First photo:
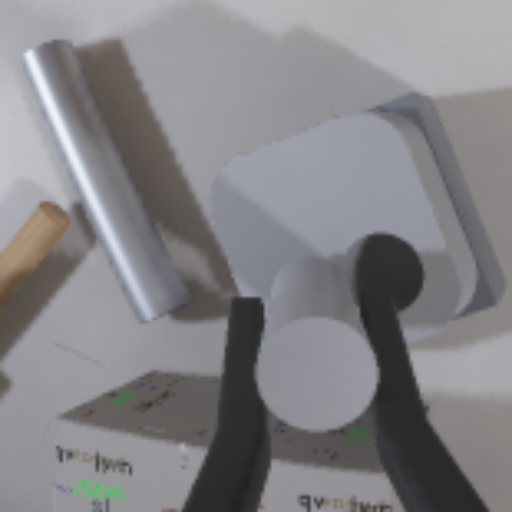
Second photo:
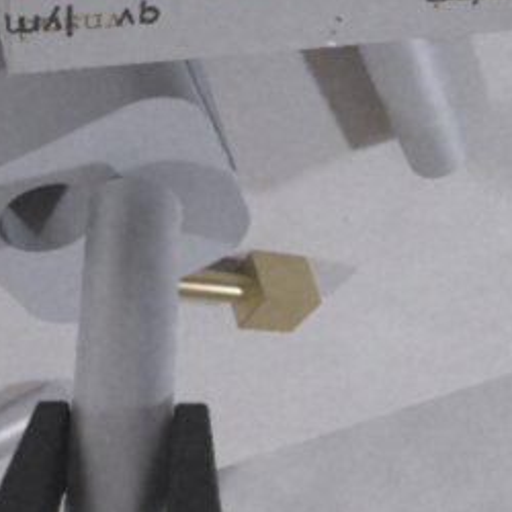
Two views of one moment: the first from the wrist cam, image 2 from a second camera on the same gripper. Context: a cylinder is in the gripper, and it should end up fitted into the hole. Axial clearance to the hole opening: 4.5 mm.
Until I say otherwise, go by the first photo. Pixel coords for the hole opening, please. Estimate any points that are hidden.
[381, 274]
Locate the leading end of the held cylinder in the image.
[310, 293]
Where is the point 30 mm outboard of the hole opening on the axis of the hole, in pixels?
[339, 299]
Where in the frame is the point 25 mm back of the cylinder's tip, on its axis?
[311, 312]
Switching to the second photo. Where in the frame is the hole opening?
[48, 219]
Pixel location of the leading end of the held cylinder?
[134, 207]
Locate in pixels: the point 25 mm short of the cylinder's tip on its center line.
[127, 336]
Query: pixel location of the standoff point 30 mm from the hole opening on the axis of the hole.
[95, 365]
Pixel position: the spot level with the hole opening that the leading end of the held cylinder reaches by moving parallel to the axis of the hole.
[127, 187]
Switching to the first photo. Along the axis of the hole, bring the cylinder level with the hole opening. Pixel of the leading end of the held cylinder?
[317, 289]
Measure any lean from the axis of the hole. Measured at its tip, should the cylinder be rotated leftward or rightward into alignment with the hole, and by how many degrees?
Rightward, 19°
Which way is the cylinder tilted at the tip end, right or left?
Left
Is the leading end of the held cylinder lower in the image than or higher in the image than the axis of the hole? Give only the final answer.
Lower
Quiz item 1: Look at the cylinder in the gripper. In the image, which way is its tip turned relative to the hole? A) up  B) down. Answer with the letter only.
B
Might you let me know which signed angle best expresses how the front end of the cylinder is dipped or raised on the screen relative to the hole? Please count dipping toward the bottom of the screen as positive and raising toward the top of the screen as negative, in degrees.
+2°
